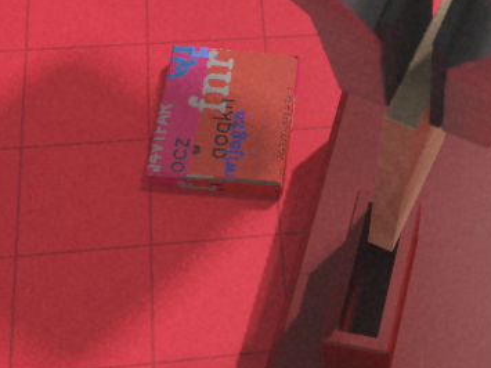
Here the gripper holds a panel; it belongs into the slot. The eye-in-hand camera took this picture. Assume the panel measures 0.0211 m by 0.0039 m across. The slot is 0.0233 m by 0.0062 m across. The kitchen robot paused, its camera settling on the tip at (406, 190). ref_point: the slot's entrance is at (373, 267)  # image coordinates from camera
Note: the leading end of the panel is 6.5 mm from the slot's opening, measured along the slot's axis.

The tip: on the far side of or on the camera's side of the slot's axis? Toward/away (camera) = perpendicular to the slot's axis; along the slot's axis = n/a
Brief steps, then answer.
Tip at (406, 190), slot at (373, 267)
Gap along the axis ≈ 6.5 mm
Pushed straight in, it lands at (405, 211)
Its miss has a component of 57.3 px away from the camera
Scale that way ≈ 5.49 px/mm
Offset = 57.3 / 5.49 = 10.4 mm
Final answer: far side
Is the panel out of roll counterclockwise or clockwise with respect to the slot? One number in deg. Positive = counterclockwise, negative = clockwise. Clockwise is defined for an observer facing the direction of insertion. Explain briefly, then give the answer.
Across its tip, its midline runs from (394, 185) to (418, 195)
Matched to the slot, that would run from (394, 187) to (418, 193)
So it's rolled about 11° clockwise
Final answer: -11
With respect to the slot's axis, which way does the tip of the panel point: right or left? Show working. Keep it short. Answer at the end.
Tip at (406, 190)
30 mm back along its center line: (428, 83)
If it were straight, that would be at (415, 60)
The difference has a component of 13.3 px right
At about 8.05 px/mm, that's 13.3 / 8.05 = 1.7 mm
Its rear end leans asin(1.7 / 30) = 3° that way, so its tip points left
Final answer: left
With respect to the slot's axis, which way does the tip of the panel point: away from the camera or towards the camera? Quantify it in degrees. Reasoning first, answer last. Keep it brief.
Tip at (406, 190)
30 mm back along its center line: (428, 83)
If it were straight, that would be at (415, 60)
The difference has a component of 21.0 px towards the camera
At about 6.43 px/mm, that's 21.0 / 6.43 = 3.3 mm
Its rear end leans asin(3.3 / 30) = 6° that way, so its tip points away from the camera
Final answer: 6° away
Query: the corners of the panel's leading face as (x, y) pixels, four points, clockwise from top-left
(420, 131), (443, 141), (391, 252), (367, 242)
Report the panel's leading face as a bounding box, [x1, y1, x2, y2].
[367, 131, 443, 252]
